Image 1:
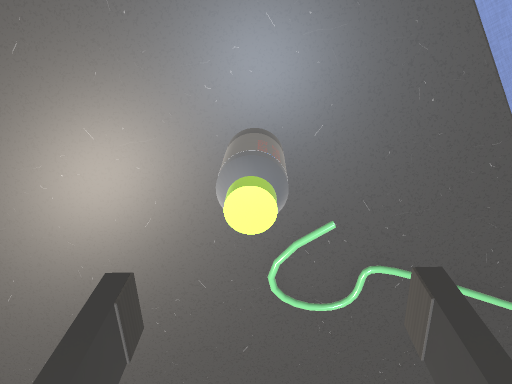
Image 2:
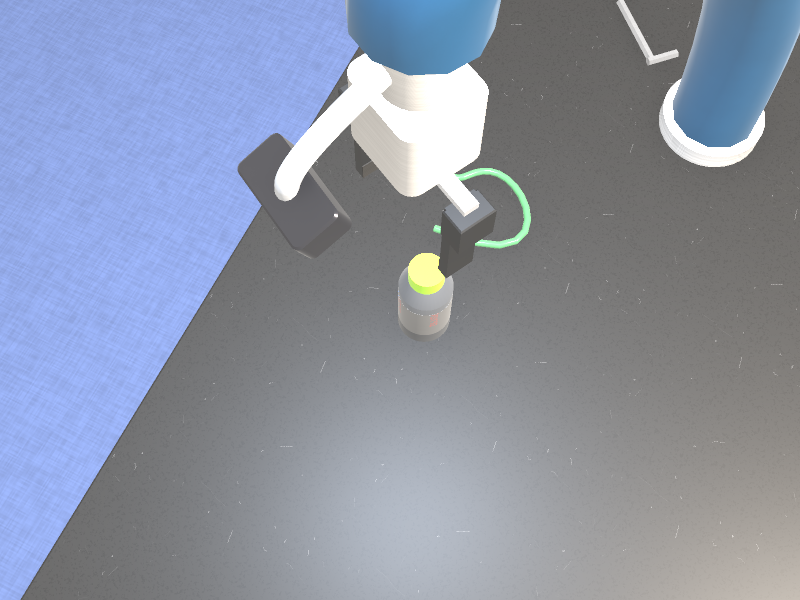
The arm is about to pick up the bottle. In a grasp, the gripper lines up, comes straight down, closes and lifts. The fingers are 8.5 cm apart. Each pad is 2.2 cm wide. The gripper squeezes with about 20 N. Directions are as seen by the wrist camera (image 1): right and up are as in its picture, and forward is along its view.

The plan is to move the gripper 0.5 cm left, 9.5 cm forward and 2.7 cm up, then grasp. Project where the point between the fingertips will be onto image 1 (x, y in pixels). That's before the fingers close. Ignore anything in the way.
[256, 204]

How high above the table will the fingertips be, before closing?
7.6 cm

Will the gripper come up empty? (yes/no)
no
